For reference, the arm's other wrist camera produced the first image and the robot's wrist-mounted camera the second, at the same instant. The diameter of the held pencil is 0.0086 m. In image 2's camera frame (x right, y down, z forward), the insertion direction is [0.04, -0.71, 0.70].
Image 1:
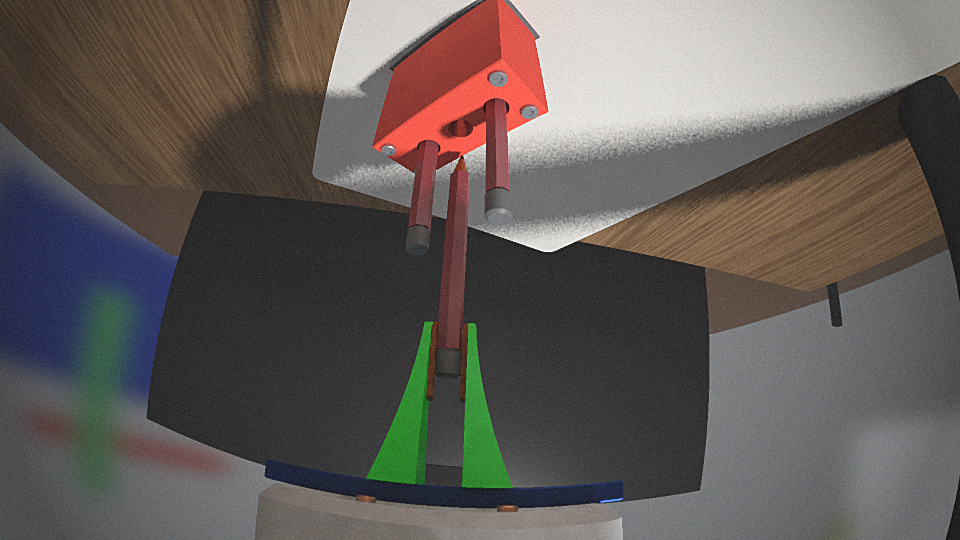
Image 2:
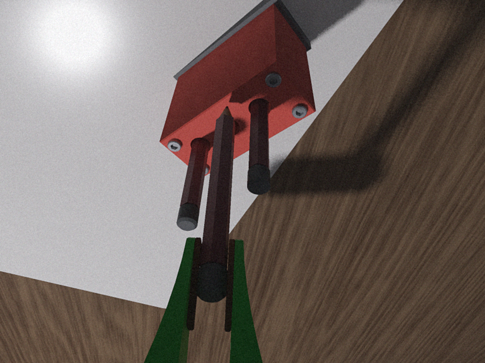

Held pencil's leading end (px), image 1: (462, 155)
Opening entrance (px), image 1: (460, 128)
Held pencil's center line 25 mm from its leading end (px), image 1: (458, 202)
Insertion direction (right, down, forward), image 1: [0.02, -0.92, 0.39]
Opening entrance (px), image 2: (228, 127)
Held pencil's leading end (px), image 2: (227, 106)
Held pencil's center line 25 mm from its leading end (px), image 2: (224, 142)
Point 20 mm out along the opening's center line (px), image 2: (226, 155)
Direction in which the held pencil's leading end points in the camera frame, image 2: [0.02, -0.71, 0.70]
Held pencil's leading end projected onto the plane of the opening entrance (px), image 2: (227, 103)
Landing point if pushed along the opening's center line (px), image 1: (462, 150)
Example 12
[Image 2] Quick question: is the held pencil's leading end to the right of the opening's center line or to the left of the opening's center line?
Left
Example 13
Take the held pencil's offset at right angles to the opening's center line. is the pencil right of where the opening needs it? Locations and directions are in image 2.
no
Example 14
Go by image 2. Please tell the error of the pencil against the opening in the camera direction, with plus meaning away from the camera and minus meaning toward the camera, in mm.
-13.6 mm
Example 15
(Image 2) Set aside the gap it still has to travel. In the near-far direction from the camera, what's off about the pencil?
It's too near the camera.
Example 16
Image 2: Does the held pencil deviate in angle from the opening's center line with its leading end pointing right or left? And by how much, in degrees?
1.0 deg left
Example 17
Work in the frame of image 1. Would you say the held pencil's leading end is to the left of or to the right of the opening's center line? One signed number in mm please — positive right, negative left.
1.4
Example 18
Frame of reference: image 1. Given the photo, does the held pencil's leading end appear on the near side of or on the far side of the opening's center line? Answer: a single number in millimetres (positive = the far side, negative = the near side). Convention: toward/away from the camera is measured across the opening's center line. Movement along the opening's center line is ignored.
13.7
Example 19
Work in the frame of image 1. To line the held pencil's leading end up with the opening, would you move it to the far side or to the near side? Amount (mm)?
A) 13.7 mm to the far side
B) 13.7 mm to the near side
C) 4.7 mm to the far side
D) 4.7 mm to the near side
B
